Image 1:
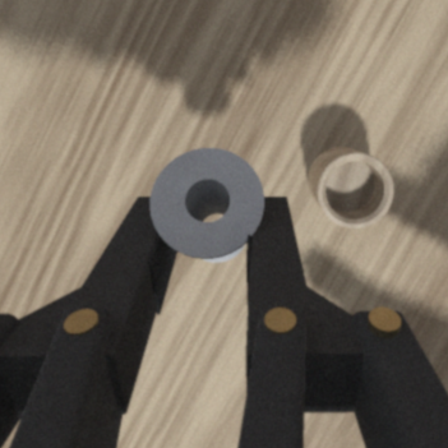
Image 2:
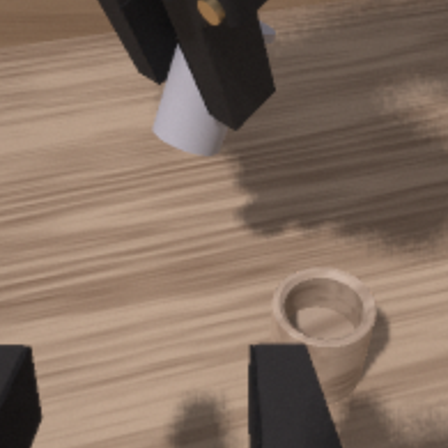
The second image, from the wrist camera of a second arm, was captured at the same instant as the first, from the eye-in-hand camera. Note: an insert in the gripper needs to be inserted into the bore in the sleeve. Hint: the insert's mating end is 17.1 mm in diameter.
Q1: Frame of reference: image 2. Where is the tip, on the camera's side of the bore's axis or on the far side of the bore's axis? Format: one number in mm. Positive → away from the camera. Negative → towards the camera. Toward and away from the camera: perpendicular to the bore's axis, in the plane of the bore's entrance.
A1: 26.5

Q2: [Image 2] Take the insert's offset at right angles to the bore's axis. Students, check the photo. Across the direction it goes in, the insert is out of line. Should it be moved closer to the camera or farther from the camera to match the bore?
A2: Closer

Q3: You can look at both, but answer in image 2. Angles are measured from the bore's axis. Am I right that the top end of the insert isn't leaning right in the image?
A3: No

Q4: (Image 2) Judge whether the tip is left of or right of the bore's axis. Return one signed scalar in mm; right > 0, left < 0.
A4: -35.4

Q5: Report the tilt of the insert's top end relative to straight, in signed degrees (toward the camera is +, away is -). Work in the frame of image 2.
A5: -19.2°
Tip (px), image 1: (217, 230)
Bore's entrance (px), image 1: (356, 191)
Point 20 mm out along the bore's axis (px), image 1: (371, 203)
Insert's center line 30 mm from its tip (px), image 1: (207, 200)
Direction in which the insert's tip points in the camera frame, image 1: [-0.05, 0.33, 0.94]
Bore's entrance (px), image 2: (324, 304)
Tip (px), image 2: (186, 139)
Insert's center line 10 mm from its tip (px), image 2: (199, 100)
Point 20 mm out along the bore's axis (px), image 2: (333, 247)
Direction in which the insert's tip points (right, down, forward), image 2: [-0.34, 0.80, 0.50]
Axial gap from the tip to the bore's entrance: 29.0 mm
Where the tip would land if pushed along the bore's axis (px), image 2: (192, 226)
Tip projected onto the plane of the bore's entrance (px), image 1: (225, 207)

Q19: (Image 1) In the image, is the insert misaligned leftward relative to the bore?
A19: Yes
